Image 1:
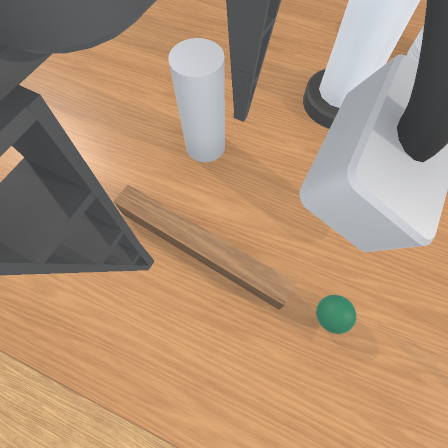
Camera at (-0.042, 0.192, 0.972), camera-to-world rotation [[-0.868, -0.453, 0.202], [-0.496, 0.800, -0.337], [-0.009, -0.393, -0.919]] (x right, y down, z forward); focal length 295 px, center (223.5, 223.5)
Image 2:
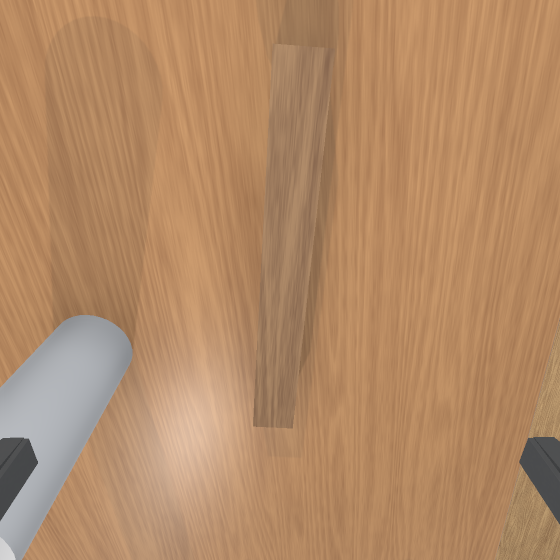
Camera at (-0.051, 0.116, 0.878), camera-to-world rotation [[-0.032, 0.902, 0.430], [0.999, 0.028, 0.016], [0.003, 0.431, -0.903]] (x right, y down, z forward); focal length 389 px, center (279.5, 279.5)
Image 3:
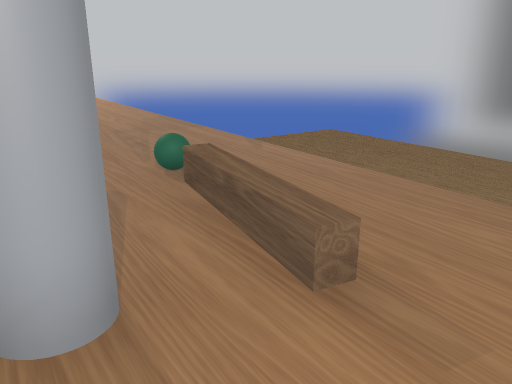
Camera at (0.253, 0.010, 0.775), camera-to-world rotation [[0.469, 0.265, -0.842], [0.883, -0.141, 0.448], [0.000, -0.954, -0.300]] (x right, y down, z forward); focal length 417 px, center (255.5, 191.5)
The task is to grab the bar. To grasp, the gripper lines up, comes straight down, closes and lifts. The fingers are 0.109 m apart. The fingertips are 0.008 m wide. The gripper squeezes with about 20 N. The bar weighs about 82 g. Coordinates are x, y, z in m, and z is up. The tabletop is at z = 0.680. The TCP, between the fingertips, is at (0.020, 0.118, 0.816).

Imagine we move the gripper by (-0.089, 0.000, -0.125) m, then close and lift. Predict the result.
It's held firmly, and lifts cleanly.
